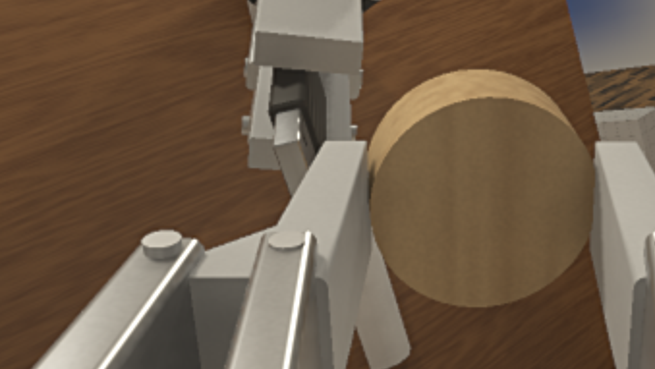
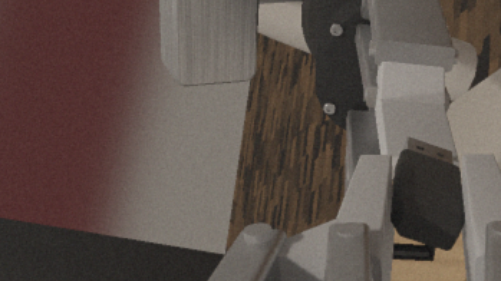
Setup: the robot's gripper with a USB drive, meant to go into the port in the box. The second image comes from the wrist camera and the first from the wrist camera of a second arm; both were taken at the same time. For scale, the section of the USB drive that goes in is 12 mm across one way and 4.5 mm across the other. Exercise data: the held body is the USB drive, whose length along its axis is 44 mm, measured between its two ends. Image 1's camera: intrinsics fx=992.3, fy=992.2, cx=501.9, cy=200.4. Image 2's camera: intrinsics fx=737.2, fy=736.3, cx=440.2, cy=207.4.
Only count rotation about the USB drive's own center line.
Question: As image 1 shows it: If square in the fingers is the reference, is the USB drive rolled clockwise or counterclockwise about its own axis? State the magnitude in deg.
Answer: counterclockwise, 20.5°
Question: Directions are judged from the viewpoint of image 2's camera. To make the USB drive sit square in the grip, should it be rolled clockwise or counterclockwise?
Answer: counterclockwise
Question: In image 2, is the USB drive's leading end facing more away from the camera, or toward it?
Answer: away
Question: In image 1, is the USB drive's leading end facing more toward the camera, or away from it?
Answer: toward
